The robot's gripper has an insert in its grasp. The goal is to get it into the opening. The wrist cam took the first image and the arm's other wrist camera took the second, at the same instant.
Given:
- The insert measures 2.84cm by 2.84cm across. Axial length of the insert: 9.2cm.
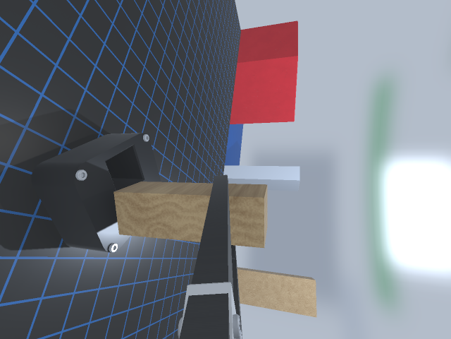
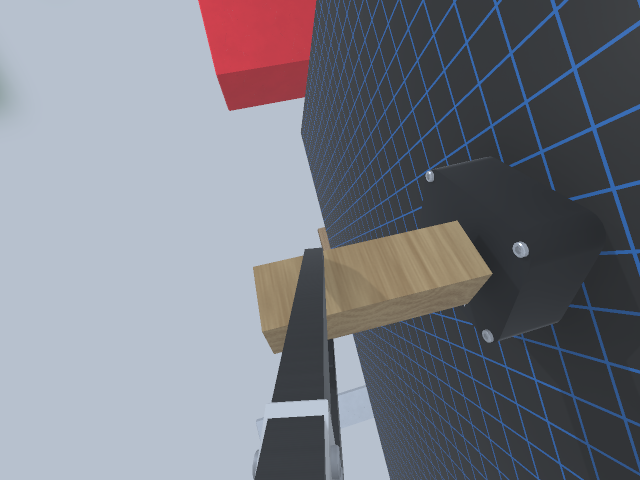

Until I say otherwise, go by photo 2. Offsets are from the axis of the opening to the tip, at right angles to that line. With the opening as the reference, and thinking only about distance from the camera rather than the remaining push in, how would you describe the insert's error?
Closer to the camera than the target
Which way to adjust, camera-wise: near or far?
Far.
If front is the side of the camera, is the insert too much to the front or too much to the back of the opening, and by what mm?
Too much to the front, 24.6 mm.
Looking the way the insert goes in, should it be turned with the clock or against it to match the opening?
Against it
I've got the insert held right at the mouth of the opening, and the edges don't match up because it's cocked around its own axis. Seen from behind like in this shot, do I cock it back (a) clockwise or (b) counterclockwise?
b
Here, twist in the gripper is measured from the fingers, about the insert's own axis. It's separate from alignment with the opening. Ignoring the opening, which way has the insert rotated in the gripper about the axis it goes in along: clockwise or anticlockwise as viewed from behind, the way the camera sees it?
clockwise
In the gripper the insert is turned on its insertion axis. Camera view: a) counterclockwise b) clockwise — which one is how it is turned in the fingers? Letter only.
b
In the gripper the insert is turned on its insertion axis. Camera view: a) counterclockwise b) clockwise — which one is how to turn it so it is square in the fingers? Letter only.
a
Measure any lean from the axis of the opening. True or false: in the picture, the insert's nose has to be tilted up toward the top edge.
True
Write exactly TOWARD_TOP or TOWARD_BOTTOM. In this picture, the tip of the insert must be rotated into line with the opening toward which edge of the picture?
TOWARD_TOP
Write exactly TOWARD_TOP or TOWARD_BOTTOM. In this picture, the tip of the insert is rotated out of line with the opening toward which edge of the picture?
TOWARD_BOTTOM
